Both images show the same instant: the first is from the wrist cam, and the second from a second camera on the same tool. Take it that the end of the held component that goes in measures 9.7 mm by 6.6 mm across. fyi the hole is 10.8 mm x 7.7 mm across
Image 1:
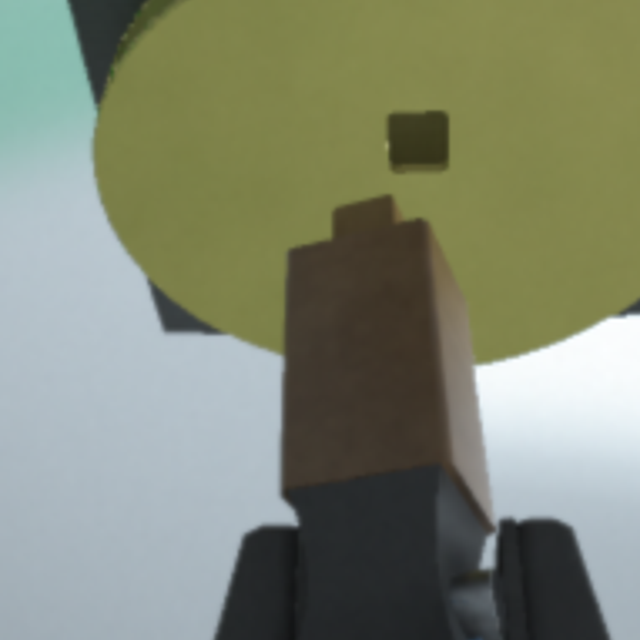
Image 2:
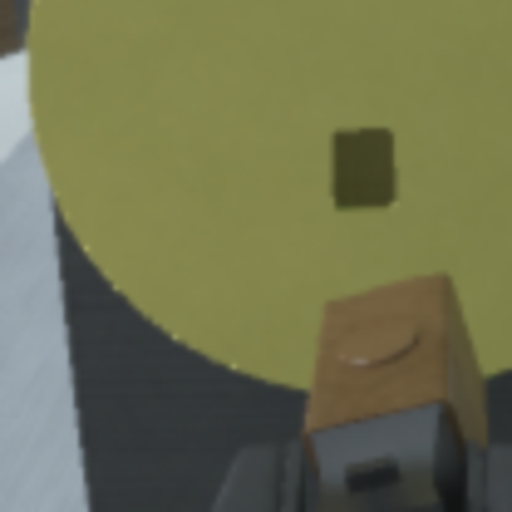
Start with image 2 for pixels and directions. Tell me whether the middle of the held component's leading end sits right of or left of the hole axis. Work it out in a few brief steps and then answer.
Leading end at [406, 317], hole at [363, 170]
Gap along the axis ≈ 22.5 mm
Pushed straight in, it lands at [403, 239]
Its miss has a component of 40.3 px right
Scale that way ≈ 8.04 px/mm
Offset = 40.3 / 8.04 = 5.0 mm
=> Right

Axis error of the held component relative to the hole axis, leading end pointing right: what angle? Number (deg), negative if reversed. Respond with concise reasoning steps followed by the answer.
Leading end at [406, 317]
30 mm back along its center line: [399, 460]
If it were straight, that would be at [410, 454]
The difference has a component of 11.0 px left
At about 10.53 px/mm, that's 11.0 / 10.53 = 1.0 mm
Its back end leans asin(1.0 / 30) = 2° that way, so its leading end points right
=> 2

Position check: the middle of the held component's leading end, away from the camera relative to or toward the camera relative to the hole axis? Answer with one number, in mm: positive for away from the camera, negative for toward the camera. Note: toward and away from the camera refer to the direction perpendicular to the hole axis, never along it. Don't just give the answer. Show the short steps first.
Image 2: leading end at [406, 317], hole at [363, 170]
Image 1: leading end at [376, 229], hole at [418, 143]
Let g be the gap along the axis, d the offset away from image 2's camera, and s the offset to the right in image 2
s ≈ 5.0 mm
In image 2 it looks 16.3 mm out along the axis: 0.35 g + 0.94 d - 0.04 s = 16.3
In image 1 it looks 8.9 mm out along the axis: 0.7 g - 0.72 d - 0.02 s = 8.9
Solving: g = 22.4 mm, d = 9.2 mm
=> 9.2

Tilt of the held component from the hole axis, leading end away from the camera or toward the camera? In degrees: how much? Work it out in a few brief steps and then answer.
Leading end at [406, 317]
30 mm back along its center line: [399, 460]
If it were straight, that would be at [410, 454]
The difference has a component of 6.4 px away from the camera
At about 8.98 px/mm, that's 6.4 / 8.98 = 0.7 mm
Its back end leans asin(0.7 / 30) = 1° that way, so its leading end points toward the camera
=> 1 degree toward

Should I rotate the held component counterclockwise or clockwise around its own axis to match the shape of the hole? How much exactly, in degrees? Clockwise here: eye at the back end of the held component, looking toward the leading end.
15 degrees clockwise

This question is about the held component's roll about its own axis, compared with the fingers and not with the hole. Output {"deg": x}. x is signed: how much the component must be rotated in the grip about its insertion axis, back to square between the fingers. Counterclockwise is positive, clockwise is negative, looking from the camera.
{"deg": -17}

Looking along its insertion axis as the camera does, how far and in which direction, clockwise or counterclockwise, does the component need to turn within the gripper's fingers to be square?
It needs to turn 17° clockwise in the fingers.
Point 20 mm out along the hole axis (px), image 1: [423, 264]
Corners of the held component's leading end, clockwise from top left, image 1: [332, 207], [391, 193], [418, 248], [362, 262]
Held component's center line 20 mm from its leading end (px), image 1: [384, 384]
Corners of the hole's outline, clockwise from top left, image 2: [331, 129], [394, 128], [396, 210], [334, 211]
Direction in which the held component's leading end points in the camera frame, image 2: [0.04, -0.36, 0.93]
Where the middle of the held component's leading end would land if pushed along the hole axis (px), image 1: [376, 89]
